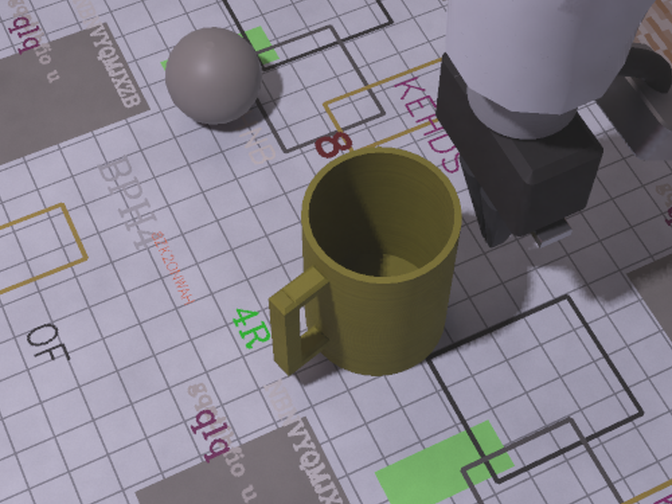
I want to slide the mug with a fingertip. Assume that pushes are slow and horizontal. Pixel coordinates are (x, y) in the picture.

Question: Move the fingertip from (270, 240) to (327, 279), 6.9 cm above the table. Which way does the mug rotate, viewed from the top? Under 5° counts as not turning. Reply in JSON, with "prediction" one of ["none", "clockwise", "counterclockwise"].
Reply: {"prediction": "counterclockwise"}
